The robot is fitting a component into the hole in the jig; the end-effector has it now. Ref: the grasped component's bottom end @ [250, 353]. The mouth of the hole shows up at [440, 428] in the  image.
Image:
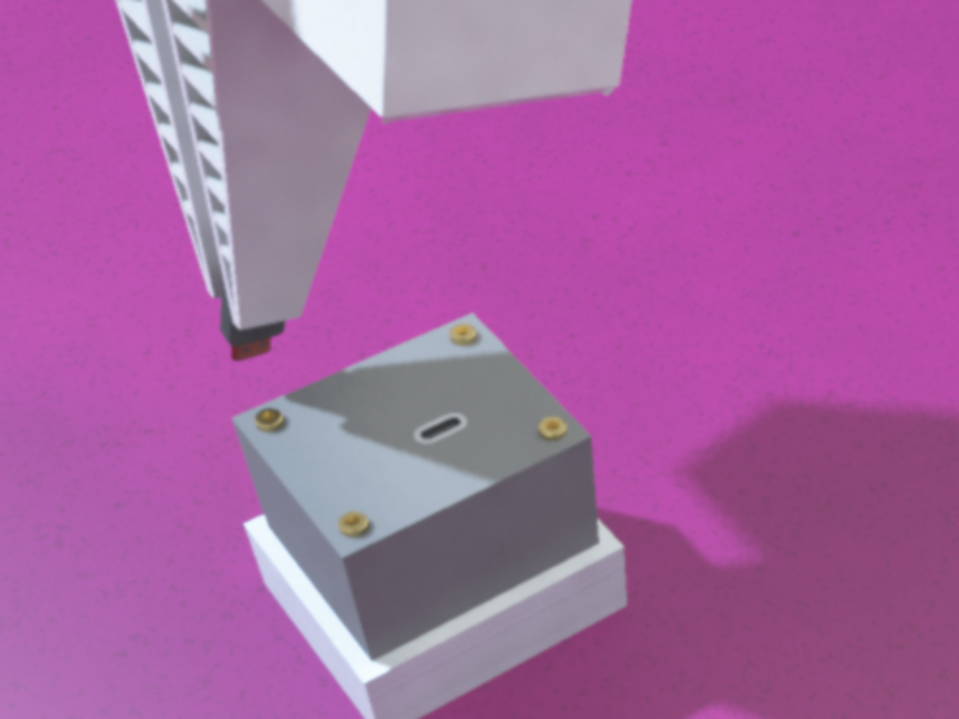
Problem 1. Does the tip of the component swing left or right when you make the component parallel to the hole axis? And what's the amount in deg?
14.0° right
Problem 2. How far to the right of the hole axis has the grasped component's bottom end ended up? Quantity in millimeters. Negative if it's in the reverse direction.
-32.4
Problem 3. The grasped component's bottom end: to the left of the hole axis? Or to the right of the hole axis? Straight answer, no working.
left
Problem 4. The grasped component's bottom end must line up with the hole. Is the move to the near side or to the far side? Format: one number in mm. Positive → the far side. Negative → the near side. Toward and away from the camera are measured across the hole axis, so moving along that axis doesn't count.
-27.3
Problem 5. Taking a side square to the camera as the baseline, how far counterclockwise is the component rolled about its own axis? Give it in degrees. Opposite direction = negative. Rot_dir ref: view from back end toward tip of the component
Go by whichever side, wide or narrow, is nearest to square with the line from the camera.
30.9
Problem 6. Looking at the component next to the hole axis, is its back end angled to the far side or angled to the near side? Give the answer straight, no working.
near side
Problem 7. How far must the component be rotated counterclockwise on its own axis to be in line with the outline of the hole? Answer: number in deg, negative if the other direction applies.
0.0
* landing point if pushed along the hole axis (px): [255, 368]
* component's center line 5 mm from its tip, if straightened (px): [244, 333]
